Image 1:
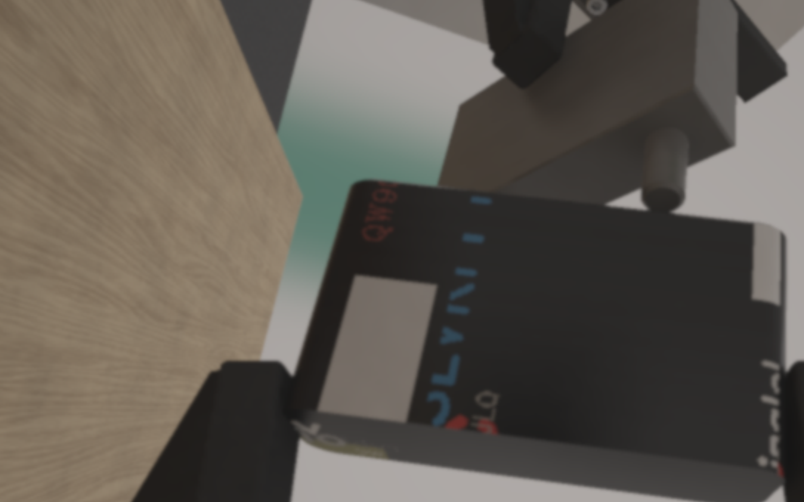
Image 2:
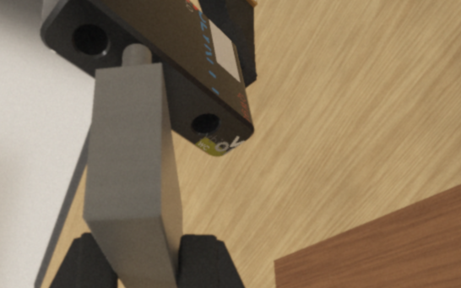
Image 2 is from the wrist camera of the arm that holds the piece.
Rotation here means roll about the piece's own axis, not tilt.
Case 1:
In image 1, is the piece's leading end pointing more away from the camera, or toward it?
Toward
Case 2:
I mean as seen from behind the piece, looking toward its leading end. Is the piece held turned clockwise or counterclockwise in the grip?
Counterclockwise
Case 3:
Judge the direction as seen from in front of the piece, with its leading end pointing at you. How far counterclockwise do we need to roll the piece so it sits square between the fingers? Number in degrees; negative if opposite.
8.8
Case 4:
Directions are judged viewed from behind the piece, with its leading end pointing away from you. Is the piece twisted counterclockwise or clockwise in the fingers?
Counterclockwise
